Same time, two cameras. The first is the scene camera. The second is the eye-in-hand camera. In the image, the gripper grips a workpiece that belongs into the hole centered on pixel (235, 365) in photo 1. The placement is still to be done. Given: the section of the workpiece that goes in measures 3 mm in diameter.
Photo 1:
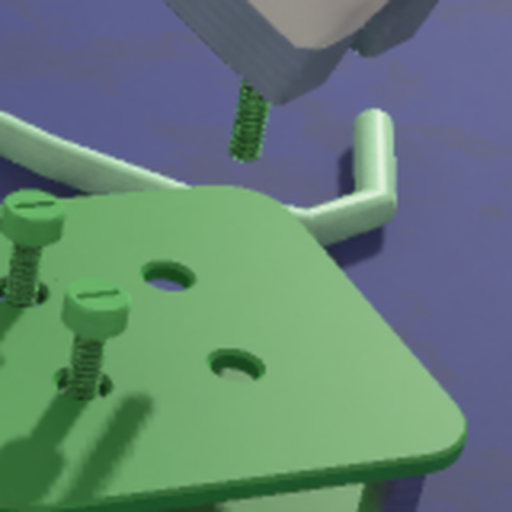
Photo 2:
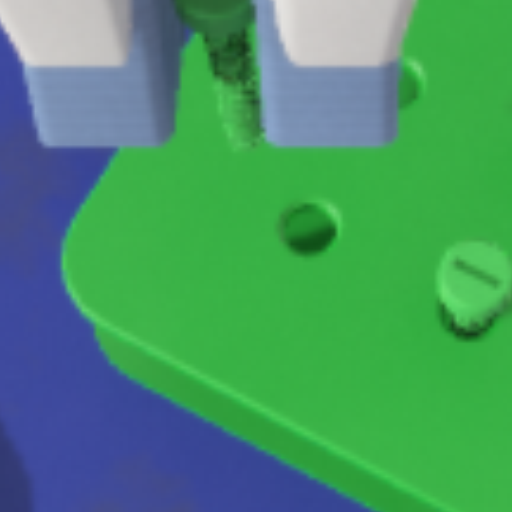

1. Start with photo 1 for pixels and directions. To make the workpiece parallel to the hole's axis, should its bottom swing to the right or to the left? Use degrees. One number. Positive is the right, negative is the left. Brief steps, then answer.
Bottom at (243, 154)
10 mm back along its center line: (263, 57)
If it were straight, that would be at (263, 57)
The difference has a component of 0.0 px to the right
At about 11.37 px/mm, that's 0.0 / 11.37 = 0.0 mm
Its top leans asin(0.0 / 10) = 0° that way
=> 0
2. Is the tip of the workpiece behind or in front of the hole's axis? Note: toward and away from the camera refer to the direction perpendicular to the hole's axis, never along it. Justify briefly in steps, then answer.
Photo 1: bottom at (243, 154), hole at (235, 365)
Photo 2: bottom at (245, 134), hole at (395, 82)
Let g be the gap along the axis, d the offset away from photo 1's camera, and s the offset to the right in photo 1
s ≈ -3.1 mm
In photo 1 it looks 18.9 mm out along the axis: 0.84 g + 0.55 d = 18.9
In photo 2 it looks -11.1 mm across the axis (right is positive): -0.85 d - 0.52 s = -11.1
Solving: g = 12.7 mm, d = 15.0 mm
=> behind
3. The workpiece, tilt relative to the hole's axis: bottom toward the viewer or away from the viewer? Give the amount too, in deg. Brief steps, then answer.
If it were straight, the workpiece would be seen about 61° from end-on
It's seen about 61° from end-on
Its top leans 61 - 61 = 0°
=> 0°
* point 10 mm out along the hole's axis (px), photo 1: (255, 270)
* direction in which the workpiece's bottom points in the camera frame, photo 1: [-0.09, 0.84, 0.54]
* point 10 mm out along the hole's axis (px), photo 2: (396, 29)
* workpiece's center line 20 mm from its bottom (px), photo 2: (221, 10)
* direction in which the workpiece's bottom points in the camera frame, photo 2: [-0.01, 0.37, 0.93]
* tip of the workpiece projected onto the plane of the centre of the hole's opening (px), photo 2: (257, 195)
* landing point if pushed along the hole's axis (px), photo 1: (220, 272)
